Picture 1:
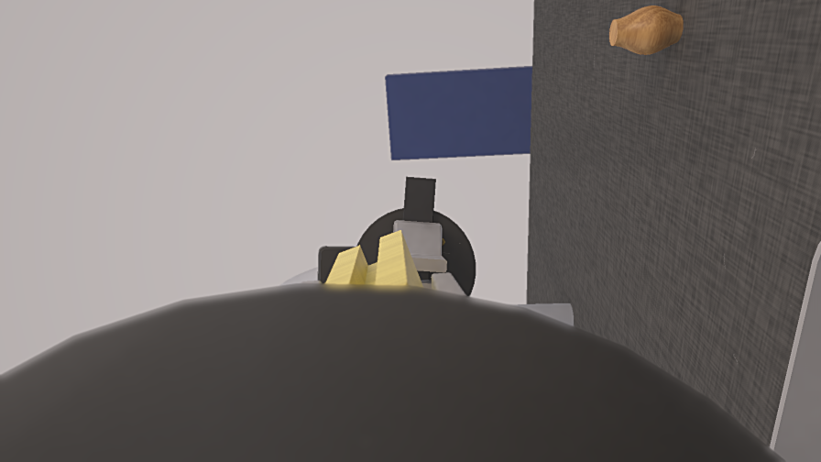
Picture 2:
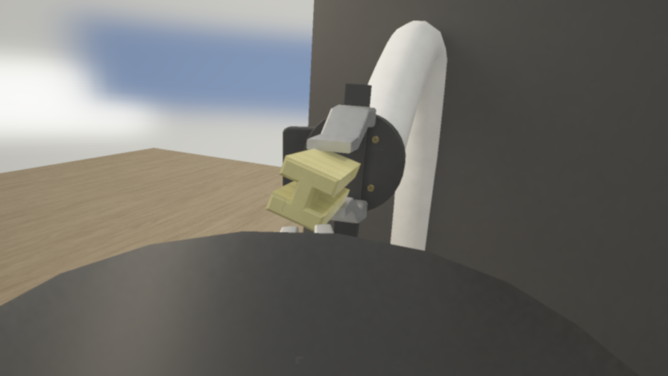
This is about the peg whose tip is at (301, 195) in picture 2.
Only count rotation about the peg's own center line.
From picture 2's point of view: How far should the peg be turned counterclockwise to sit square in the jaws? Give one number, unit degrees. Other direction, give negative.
18

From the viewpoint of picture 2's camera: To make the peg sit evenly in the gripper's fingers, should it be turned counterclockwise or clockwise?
counterclockwise
